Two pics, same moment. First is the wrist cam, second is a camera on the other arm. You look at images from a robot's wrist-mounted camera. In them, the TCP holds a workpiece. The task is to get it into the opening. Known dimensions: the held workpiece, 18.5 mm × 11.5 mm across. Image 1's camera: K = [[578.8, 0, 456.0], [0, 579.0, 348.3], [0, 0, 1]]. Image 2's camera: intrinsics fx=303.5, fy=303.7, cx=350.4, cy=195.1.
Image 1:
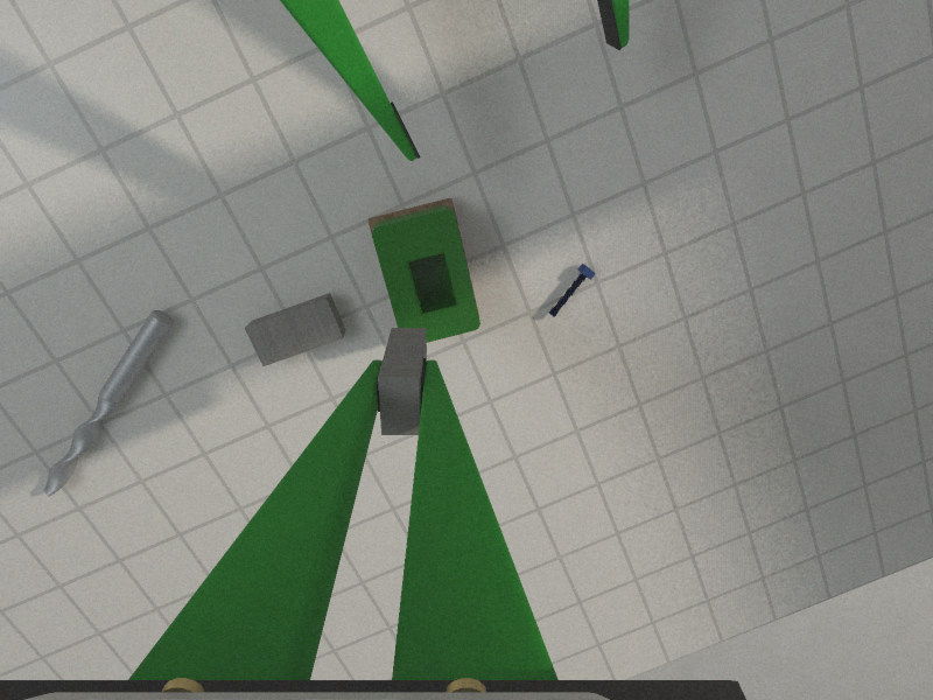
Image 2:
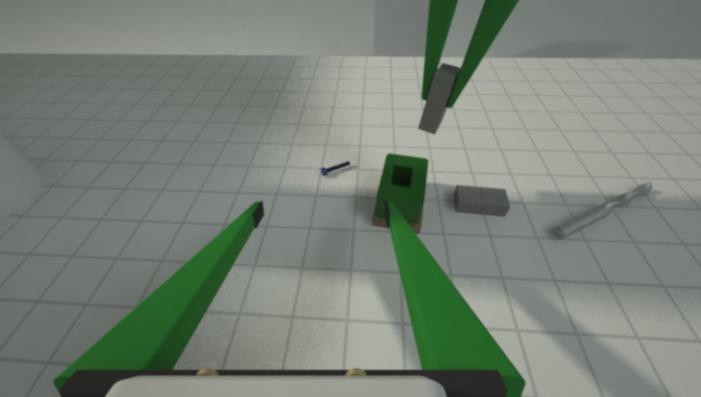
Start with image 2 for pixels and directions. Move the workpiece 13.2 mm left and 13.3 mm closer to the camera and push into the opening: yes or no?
No. Swing the workpiece's back end 6.2° left and 4.7° closer to the camera, pivoting on its leading end. Twist it 13.1° counterclockwise, as seen from its back end. Then make that move, and push it straight in.
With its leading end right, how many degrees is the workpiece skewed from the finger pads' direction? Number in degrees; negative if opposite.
0.0
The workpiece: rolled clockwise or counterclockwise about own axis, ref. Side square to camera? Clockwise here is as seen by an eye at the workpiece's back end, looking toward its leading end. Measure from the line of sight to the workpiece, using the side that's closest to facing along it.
clockwise
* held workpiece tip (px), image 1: (409, 352)
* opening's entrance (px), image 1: (433, 284)
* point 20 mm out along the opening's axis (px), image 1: (436, 295)
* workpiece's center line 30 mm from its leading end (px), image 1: (402, 395)
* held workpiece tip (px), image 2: (430, 125)
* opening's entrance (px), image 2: (401, 175)
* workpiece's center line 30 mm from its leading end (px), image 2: (444, 82)
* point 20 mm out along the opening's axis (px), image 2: (404, 154)
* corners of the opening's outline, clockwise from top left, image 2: (394, 164), (413, 166), (410, 186), (389, 183)
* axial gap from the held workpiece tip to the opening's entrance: 36.2 mm
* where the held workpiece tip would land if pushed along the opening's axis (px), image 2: (421, 165)
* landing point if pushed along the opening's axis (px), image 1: (408, 323)
